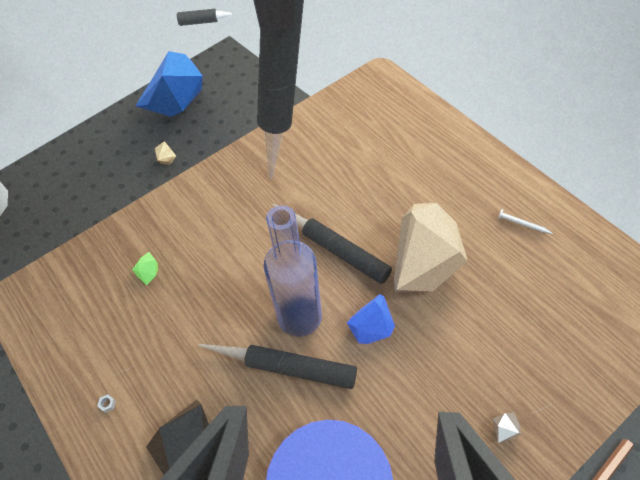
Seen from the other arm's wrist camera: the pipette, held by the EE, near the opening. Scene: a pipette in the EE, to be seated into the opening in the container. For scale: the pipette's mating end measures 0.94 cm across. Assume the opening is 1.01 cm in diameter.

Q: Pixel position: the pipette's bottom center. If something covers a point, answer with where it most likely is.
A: (270, 177)
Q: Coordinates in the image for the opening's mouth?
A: (280, 217)
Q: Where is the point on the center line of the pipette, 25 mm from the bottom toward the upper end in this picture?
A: (273, 140)
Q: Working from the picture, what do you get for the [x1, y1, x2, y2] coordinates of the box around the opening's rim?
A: [271, 209, 290, 225]
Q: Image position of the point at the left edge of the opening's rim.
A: (271, 219)
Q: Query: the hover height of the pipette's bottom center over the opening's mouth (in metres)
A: 0.031
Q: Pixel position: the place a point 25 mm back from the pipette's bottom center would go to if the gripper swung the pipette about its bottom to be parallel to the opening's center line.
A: (263, 143)
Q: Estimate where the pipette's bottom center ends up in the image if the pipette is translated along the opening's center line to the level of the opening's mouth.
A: (277, 214)
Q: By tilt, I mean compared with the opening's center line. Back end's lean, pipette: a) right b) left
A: a
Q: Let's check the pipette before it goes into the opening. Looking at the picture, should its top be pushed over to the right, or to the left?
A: Left
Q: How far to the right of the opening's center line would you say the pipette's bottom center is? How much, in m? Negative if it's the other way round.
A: -0.001
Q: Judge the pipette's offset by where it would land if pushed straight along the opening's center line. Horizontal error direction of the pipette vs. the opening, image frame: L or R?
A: L
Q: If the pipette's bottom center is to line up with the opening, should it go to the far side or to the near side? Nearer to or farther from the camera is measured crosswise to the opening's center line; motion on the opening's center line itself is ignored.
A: near side
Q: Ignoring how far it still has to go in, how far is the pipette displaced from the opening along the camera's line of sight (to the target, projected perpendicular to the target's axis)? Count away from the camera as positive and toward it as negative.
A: +2 mm
